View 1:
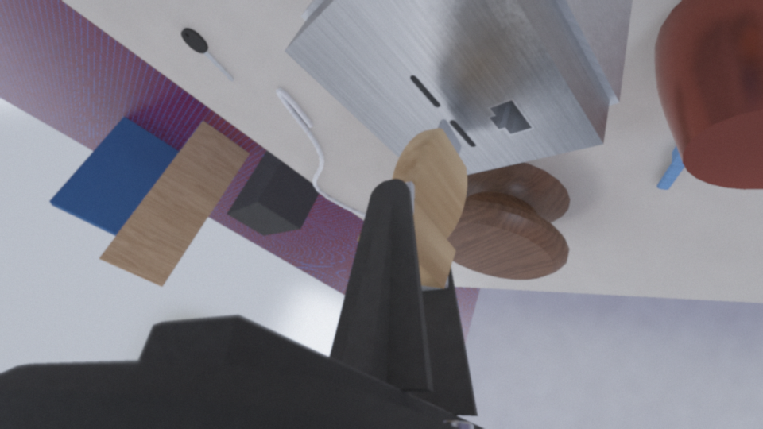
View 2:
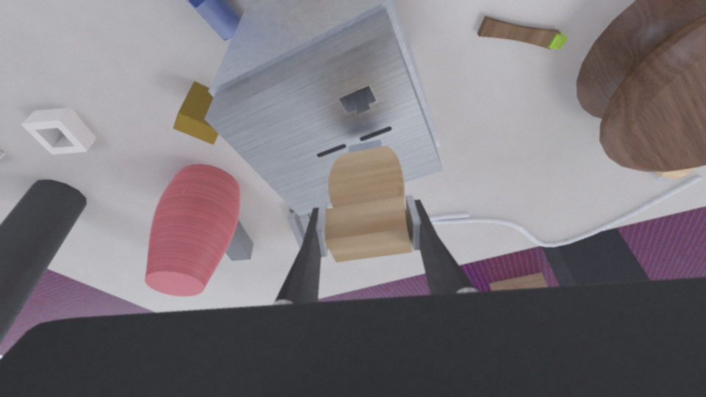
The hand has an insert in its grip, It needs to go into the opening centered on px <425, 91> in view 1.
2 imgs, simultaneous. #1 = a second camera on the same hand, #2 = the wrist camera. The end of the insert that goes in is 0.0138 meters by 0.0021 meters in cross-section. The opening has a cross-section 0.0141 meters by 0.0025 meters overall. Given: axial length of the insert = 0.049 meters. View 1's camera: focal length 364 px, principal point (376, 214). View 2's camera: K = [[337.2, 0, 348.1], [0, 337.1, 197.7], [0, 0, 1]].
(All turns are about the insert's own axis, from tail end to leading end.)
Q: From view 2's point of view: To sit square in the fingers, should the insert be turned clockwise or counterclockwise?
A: Clockwise
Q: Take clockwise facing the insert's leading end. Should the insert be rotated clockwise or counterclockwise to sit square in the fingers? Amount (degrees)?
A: Counterclockwise, 9°
